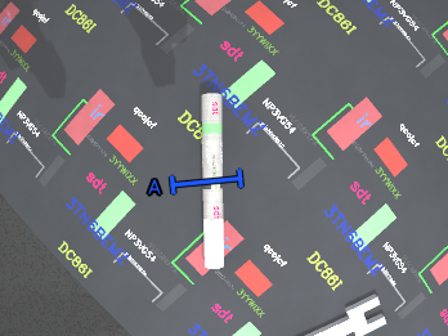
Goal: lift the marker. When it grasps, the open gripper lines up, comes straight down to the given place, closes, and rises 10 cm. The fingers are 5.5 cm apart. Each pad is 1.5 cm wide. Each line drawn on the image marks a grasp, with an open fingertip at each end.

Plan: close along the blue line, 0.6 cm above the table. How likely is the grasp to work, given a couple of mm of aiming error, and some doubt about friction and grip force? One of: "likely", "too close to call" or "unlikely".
likely
